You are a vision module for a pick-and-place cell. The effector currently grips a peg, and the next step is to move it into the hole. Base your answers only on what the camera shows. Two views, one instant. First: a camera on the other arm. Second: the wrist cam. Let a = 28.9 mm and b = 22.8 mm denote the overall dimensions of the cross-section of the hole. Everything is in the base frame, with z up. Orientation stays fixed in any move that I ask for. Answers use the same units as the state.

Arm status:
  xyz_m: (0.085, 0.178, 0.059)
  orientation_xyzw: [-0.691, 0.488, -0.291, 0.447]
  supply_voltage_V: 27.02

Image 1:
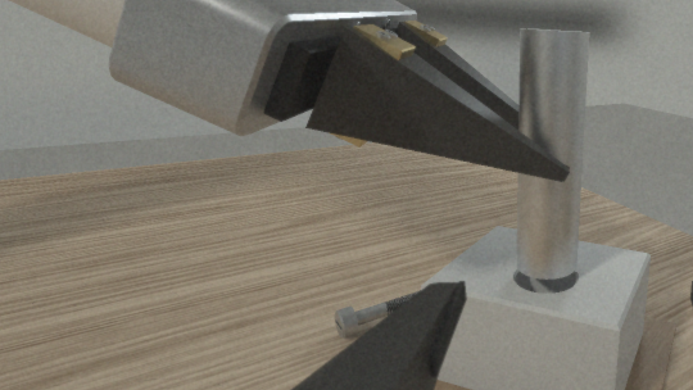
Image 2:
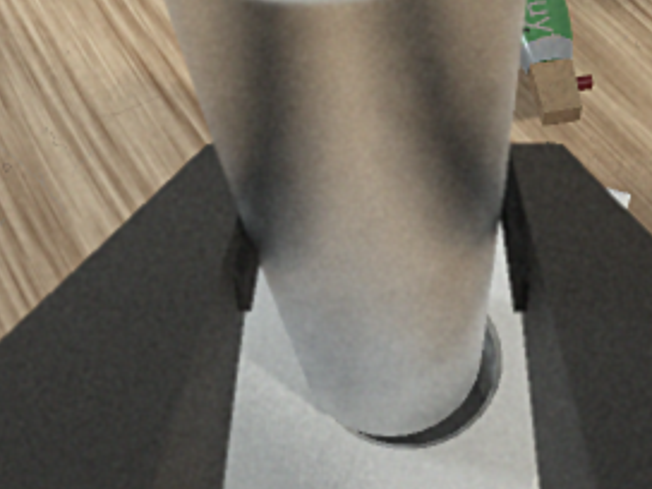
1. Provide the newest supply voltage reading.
27.02 V

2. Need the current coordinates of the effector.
(0.085, 0.178, 0.059)

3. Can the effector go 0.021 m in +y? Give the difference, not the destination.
(0.000, 0.021, 0.000)
